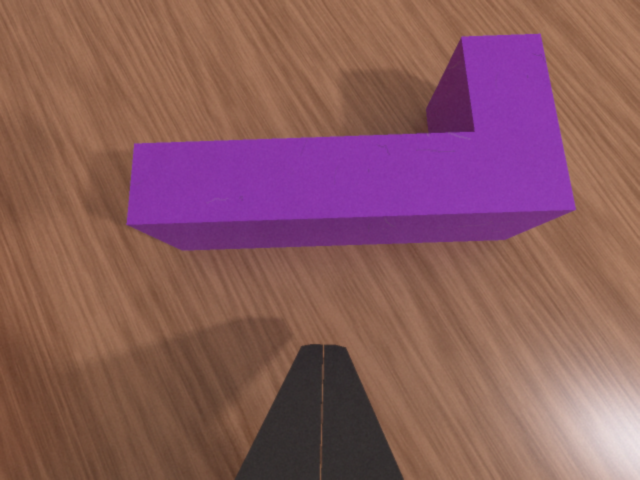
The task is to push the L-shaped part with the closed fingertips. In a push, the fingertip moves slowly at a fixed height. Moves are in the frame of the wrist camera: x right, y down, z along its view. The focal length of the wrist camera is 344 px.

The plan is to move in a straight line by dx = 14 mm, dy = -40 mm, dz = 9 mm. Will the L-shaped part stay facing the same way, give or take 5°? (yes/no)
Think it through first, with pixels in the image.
The push goes from (323, 350) to (375, 189).
In the image, it goes mostly up.
The center of mass is at (374, 180).
The push's line passes through the center of mass.
Pushing up, through the center of mass, slides it with almost no turn.
Answer: yes

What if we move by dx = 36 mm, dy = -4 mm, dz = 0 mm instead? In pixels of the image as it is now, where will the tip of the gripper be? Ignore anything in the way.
(476, 334)

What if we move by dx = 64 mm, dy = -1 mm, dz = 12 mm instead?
(556, 331)

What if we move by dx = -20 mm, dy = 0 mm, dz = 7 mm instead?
(246, 342)

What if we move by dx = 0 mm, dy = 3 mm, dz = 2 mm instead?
(323, 362)

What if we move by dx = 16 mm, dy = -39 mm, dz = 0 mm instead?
(391, 186)

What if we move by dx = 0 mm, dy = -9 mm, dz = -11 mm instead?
(326, 322)
